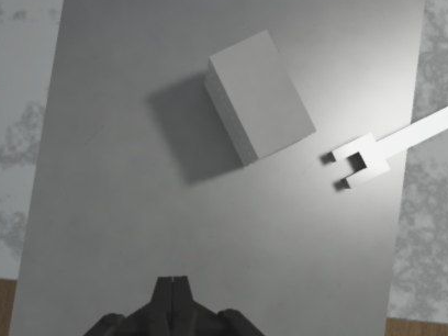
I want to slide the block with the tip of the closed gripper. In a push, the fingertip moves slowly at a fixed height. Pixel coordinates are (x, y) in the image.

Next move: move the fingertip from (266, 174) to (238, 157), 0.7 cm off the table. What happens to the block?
It slides, and turns clockwise by about 20° (seen from above).
